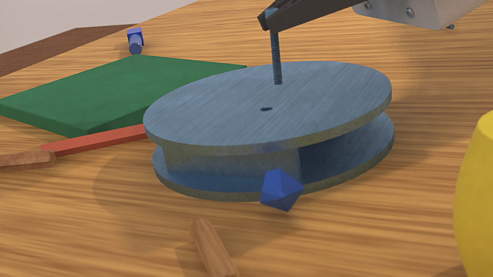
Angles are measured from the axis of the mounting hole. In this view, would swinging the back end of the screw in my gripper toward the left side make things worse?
No
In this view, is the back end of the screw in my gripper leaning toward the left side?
No
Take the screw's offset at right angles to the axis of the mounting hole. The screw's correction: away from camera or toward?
Toward the camera.
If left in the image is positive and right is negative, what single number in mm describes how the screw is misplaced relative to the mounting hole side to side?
-6.8 mm
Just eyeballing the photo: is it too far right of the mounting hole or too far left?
It's too far right.
